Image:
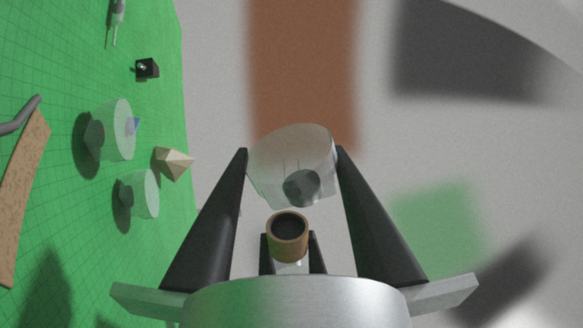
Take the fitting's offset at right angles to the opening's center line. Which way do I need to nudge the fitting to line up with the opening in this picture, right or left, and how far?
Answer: Left, 11.3 mm

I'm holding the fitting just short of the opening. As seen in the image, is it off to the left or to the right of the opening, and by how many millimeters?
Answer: To the right, 11.3 mm

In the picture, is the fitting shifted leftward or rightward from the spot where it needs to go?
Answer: It's shifted rightward.

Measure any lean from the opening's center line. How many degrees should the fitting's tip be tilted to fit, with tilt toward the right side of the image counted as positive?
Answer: -18°

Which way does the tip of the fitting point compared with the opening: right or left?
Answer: Right

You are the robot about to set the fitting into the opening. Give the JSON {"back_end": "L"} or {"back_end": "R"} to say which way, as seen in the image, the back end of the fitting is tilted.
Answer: {"back_end": "L"}

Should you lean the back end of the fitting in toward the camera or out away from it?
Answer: away

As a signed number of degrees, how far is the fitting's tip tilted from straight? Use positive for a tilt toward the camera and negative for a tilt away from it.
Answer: -3°
